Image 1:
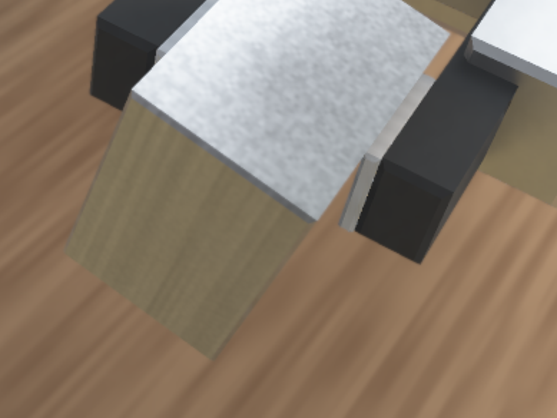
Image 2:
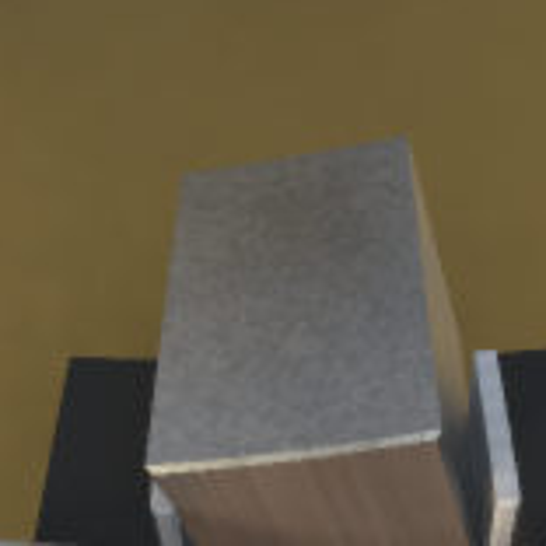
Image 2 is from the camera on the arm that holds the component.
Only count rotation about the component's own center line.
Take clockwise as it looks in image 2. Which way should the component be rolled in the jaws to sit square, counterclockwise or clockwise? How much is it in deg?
Clockwise, 12 degrees

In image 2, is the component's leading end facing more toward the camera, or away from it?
Away

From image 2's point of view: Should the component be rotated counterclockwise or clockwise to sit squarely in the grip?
Clockwise

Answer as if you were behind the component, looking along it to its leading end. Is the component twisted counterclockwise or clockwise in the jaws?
Counterclockwise
